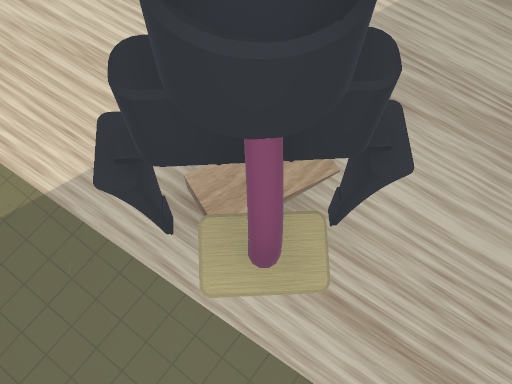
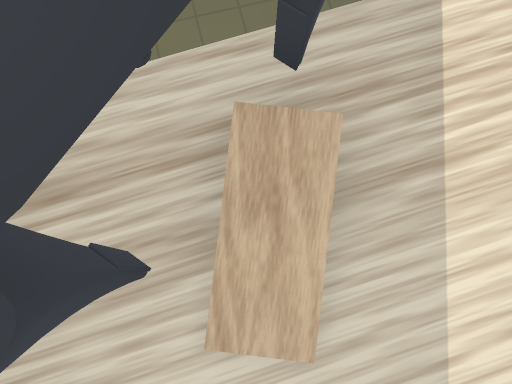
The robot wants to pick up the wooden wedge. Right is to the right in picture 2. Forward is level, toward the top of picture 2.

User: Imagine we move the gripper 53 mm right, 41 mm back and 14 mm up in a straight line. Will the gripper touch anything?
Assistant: No.
